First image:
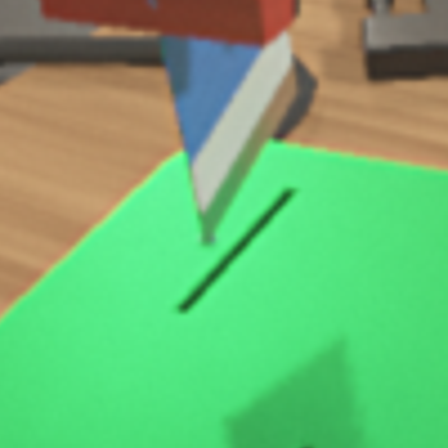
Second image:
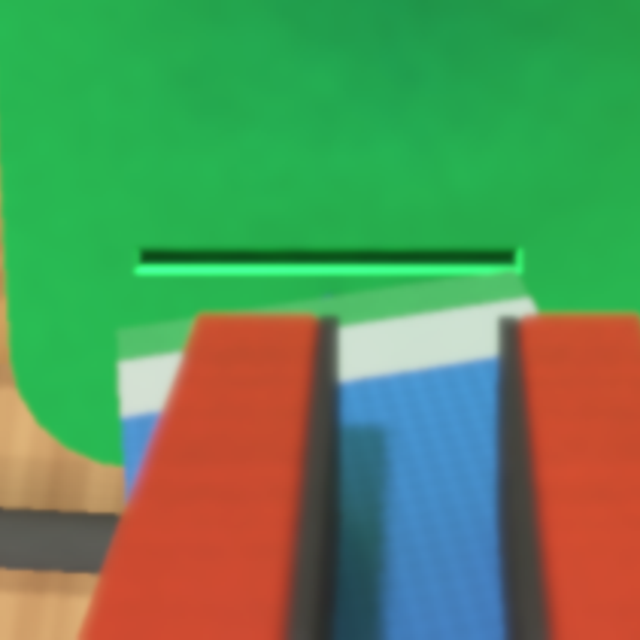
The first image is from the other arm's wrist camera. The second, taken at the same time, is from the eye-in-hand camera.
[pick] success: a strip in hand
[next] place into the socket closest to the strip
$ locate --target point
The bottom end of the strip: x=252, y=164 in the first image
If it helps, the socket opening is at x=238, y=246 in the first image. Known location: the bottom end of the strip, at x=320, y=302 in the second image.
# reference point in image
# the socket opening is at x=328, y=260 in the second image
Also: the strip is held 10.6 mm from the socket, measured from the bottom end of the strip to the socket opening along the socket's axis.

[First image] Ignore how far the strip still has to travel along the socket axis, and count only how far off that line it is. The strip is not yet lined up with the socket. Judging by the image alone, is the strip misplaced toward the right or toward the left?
Toward the right

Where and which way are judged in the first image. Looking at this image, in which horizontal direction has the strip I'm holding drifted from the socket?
To the right.

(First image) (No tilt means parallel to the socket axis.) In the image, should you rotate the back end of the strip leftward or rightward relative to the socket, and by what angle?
Rightward, 5°

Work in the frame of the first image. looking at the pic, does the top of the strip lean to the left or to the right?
left

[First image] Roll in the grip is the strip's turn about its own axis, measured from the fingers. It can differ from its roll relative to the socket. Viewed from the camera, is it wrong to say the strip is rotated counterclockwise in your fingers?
No

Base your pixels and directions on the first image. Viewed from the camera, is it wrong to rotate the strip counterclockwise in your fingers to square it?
Yes

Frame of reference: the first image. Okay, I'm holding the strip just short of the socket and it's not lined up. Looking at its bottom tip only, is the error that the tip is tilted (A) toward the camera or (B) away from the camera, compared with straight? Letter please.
B

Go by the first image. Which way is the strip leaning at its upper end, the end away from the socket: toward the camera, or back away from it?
Toward the camera

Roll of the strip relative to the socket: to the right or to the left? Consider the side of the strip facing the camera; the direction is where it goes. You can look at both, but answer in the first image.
Right

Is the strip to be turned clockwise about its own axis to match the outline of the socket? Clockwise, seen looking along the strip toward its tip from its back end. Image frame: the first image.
Yes

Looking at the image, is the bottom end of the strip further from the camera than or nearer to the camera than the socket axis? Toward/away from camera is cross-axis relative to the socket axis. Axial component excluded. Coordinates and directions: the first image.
Nearer

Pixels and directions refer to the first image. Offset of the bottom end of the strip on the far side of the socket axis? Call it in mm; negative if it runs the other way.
-1.1
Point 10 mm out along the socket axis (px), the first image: x=232, y=165
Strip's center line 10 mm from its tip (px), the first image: x=237, y=87
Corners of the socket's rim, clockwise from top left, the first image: x=286, y=188, x=297, y=189, x=185, y=312, x=174, y=309
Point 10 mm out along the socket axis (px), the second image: x=321, y=331
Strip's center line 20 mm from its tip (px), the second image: x=368, y=481
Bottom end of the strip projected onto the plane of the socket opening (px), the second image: x=327, y=229
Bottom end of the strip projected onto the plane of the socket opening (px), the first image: x=258, y=250
